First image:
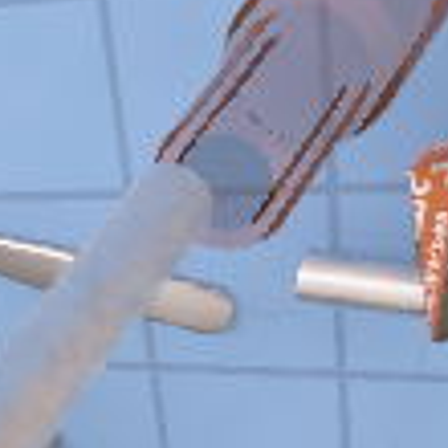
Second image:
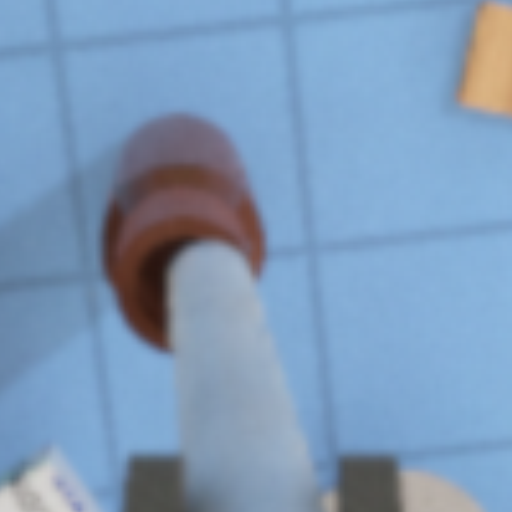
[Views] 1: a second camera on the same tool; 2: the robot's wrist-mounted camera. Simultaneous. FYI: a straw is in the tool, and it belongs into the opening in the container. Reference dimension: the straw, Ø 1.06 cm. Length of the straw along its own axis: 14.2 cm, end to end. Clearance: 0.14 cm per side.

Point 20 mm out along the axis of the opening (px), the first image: (164, 262)
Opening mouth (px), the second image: (184, 286)
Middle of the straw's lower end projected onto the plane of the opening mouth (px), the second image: (208, 269)
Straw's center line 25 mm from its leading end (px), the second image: (217, 320)
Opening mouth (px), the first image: (222, 183)
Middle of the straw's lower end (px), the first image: (171, 203)
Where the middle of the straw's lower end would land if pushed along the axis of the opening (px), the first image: (205, 158)
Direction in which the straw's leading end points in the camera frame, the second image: [-0.05, -0.27, 0.96]
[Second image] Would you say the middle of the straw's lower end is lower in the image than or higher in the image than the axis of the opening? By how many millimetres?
2 mm higher
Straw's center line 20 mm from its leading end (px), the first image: (107, 286)
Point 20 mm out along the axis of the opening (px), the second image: (186, 314)
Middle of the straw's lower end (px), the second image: (210, 284)
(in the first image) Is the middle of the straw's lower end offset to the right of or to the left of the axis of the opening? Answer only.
Left
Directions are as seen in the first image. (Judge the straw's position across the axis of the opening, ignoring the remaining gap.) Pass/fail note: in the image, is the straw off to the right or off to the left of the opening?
Off to the left
